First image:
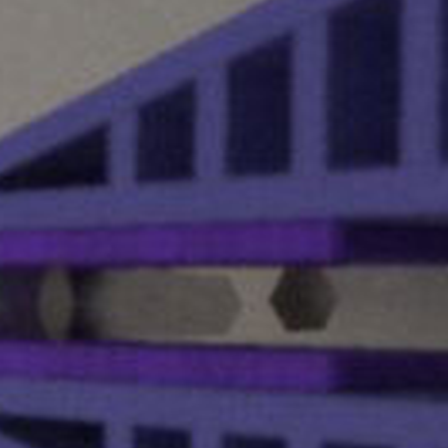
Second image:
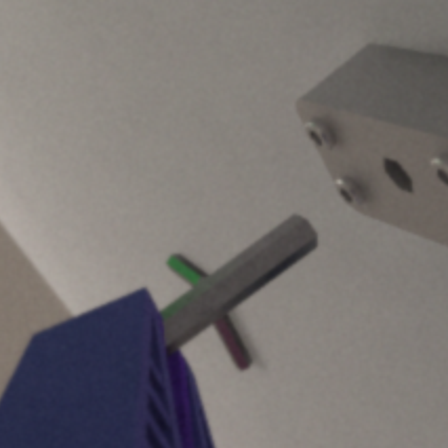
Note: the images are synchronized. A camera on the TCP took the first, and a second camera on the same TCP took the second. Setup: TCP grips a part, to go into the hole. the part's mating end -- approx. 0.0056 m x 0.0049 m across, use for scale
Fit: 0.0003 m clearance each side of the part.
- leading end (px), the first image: (211, 305)
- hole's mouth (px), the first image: (303, 299)
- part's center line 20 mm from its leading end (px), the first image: (119, 304)
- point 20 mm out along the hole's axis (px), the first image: (229, 314)
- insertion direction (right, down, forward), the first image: [0.45, -0.08, 0.89]
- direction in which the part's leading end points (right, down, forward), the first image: [0.46, -0.01, 0.89]
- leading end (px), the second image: (307, 228)
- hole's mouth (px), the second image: (398, 175)
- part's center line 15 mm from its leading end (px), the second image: (222, 291)
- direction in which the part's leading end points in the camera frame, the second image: [0.80, -0.58, 0.17]
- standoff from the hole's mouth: 14 mm
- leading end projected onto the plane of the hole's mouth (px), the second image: (381, 168)
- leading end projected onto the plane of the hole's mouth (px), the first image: (263, 296)

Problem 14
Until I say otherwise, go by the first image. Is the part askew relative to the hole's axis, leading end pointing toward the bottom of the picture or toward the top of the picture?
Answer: down

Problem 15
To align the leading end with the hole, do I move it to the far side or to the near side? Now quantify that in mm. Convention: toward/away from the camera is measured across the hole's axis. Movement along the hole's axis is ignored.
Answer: near side, 3 mm

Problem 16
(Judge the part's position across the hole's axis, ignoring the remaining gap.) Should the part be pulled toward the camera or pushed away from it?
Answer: pulled

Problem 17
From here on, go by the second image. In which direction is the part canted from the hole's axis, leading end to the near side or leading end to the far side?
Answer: far side
